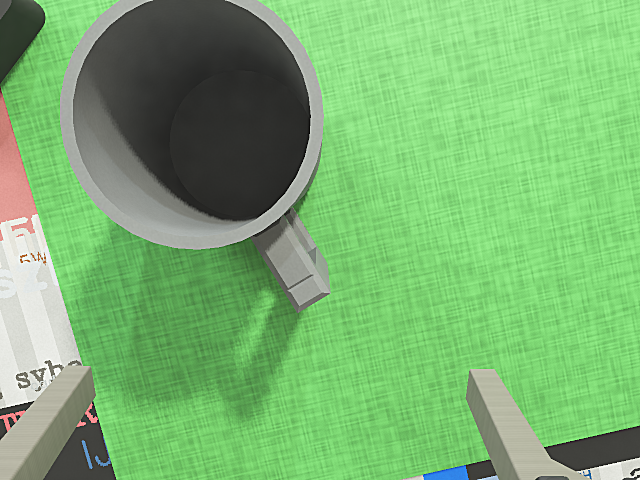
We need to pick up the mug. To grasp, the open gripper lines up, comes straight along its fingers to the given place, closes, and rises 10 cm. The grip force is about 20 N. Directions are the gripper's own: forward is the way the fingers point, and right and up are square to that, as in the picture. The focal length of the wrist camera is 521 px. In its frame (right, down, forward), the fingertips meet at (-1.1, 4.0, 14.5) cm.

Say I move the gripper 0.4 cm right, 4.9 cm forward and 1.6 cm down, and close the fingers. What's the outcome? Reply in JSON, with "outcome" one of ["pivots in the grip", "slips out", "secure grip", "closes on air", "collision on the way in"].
{"outcome": "closes on air"}
